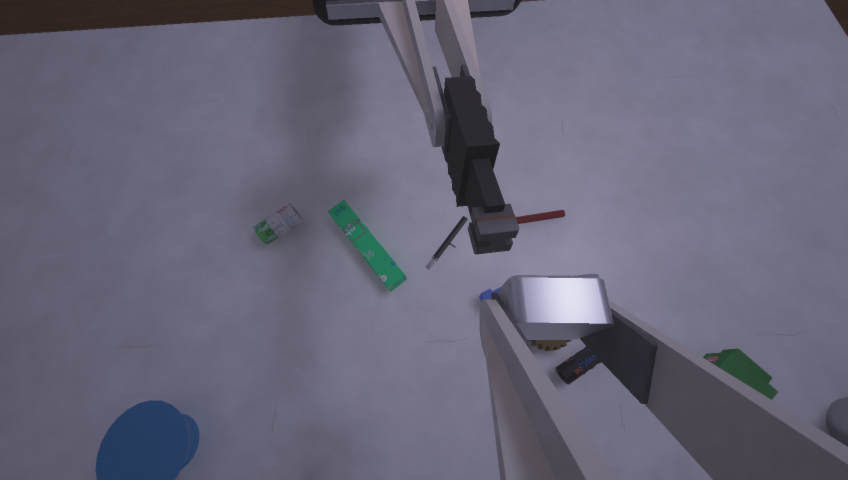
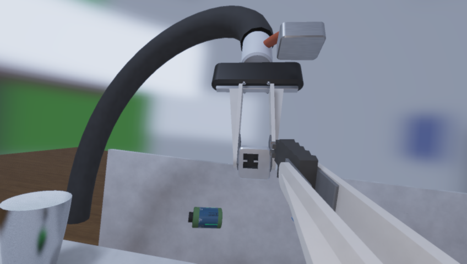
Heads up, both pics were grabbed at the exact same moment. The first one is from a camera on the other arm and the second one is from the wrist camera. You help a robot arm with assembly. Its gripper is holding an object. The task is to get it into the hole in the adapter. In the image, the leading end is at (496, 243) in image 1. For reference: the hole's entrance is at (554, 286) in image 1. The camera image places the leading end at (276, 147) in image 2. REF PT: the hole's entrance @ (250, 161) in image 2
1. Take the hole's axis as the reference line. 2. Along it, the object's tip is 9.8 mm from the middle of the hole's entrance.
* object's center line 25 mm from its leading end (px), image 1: (479, 187)
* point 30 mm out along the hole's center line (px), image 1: (542, 215)
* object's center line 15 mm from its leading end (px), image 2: (280, 152)
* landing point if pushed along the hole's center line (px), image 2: (275, 146)
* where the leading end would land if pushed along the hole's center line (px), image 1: (499, 270)

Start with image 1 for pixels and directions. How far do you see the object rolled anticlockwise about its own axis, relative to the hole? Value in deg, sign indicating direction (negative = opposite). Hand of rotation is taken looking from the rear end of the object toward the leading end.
0

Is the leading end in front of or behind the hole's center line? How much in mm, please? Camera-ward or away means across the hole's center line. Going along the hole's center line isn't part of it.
24.1 mm in front

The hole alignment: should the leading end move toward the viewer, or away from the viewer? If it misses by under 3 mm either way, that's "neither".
away

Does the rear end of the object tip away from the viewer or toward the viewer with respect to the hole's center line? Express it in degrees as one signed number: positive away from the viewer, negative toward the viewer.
5

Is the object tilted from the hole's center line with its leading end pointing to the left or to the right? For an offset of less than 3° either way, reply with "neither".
right

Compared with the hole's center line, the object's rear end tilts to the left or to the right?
left

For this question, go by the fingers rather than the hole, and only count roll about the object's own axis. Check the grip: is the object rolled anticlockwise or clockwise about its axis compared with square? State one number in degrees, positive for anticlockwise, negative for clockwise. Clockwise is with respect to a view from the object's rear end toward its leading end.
0

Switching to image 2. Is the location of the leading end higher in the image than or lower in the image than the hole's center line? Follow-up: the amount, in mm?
16.4 mm higher

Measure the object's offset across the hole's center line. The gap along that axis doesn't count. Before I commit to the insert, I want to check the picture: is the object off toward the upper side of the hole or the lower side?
It's off toward the upper side in the picture.
